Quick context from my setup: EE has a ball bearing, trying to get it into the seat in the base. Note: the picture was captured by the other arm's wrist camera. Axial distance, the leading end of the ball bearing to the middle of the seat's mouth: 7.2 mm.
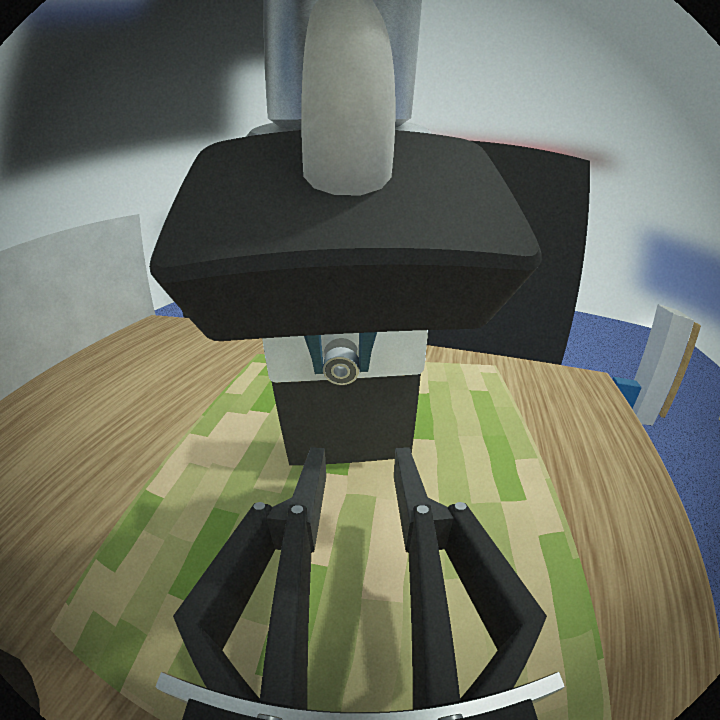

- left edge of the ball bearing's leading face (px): (324, 361)
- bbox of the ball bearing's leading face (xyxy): [324, 347, 359, 375]
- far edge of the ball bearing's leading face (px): (343, 375)
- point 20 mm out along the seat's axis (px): (342, 371)
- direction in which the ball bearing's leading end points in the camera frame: [0.03, -0.60, 0.80]
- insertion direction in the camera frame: [-0.09, -0.45, 0.89]
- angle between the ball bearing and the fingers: 75°
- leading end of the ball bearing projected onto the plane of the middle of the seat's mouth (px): (341, 355)
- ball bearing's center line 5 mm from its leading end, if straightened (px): (342, 366)
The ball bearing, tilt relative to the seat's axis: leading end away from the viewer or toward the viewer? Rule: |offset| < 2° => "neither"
toward
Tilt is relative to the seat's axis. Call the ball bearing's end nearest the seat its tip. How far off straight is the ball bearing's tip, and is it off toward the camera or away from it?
10°, toward the camera
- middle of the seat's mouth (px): (341, 354)
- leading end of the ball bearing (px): (341, 361)
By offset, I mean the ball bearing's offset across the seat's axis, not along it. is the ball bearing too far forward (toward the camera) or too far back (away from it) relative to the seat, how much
too far back, 1.0 mm
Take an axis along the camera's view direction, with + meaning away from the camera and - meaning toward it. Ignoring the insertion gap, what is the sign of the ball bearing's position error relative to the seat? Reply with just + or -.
+
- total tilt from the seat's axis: 12°
